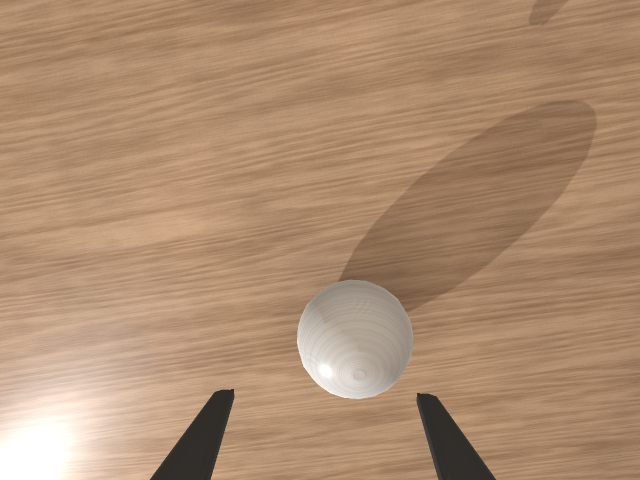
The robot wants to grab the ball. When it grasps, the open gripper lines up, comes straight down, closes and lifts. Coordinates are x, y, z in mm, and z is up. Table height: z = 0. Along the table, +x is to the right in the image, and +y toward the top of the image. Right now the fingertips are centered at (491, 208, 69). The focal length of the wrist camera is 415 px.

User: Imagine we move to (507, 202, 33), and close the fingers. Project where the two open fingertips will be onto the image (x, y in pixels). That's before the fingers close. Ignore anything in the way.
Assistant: (285, 346) and (433, 349)

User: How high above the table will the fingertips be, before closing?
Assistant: 33 mm

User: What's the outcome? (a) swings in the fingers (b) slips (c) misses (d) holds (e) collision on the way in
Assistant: d

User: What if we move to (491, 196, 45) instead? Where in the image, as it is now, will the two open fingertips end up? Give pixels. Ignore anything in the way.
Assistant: (247, 375) and (403, 378)

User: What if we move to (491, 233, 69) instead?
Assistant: (229, 336) and (422, 339)
